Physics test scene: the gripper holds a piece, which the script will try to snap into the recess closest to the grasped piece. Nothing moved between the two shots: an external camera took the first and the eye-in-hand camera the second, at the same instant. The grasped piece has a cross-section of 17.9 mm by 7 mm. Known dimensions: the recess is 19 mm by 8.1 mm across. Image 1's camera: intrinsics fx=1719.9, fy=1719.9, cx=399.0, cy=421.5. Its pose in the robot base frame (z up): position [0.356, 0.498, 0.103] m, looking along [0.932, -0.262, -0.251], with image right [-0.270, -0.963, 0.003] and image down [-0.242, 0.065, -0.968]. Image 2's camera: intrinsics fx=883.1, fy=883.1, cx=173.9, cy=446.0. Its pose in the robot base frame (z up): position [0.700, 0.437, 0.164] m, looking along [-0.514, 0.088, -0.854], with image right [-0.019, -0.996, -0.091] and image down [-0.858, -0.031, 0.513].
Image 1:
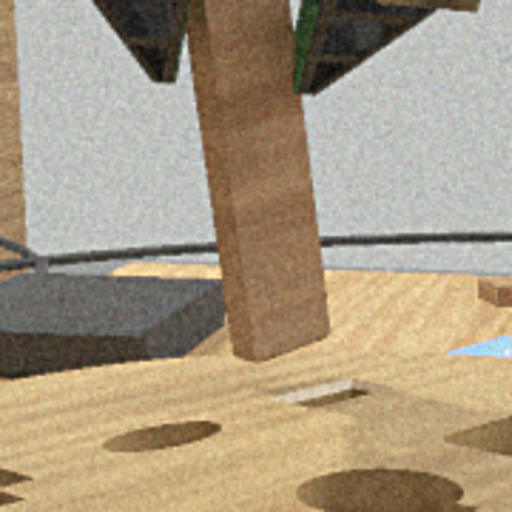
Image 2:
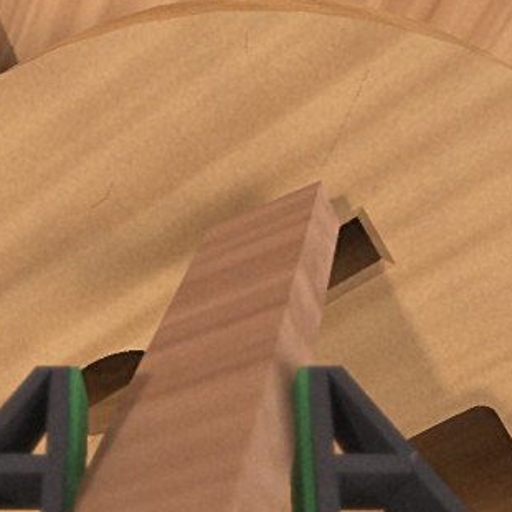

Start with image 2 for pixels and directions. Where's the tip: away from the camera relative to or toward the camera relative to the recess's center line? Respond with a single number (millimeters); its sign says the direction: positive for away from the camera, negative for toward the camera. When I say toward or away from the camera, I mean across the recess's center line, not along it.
-10.5

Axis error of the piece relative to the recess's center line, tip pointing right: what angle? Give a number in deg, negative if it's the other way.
8

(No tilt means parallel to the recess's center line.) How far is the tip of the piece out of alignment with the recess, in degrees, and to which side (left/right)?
8 degrees, right

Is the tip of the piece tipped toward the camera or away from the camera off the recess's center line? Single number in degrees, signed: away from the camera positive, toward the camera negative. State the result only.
-4

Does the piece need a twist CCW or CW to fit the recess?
It needs a 7° twist CCW.

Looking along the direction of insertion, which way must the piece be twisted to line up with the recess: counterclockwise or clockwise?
counterclockwise

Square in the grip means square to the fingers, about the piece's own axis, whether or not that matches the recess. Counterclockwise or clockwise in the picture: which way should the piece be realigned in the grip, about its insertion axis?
clockwise

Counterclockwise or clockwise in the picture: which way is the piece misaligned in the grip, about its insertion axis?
counterclockwise
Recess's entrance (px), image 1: (333, 392)
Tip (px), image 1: (283, 349)
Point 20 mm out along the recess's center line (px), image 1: (332, 283)
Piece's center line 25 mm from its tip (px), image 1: (265, 218)
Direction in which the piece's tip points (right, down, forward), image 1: [0.10, 0.93, 0.36]
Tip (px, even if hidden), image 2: (273, 223)
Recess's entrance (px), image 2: (316, 272)
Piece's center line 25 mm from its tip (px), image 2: (246, 300)
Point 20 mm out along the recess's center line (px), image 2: (323, 322)
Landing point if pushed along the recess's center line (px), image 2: (273, 211)
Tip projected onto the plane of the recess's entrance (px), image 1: (283, 383)

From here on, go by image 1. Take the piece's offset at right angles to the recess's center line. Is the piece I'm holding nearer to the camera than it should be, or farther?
It's farther than it should be.

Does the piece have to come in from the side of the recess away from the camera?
Yes
